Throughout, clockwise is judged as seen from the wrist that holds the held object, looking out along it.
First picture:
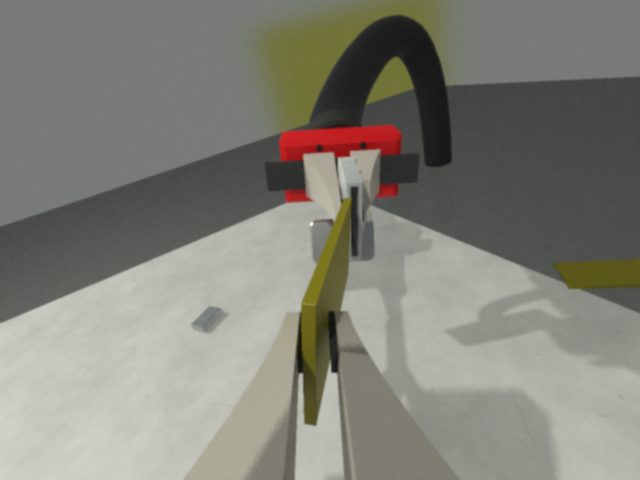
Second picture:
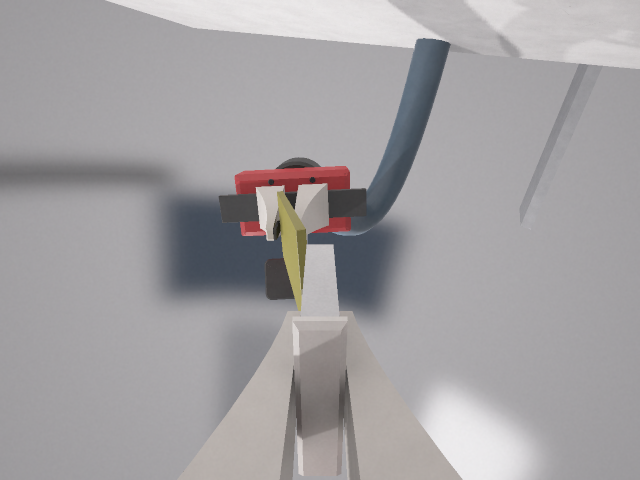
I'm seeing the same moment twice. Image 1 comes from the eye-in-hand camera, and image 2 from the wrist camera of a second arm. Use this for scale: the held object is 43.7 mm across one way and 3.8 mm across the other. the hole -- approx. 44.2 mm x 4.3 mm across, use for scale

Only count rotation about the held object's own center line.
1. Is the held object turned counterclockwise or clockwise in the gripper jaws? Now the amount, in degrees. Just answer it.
1 deg clockwise
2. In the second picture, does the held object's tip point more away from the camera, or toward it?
Toward
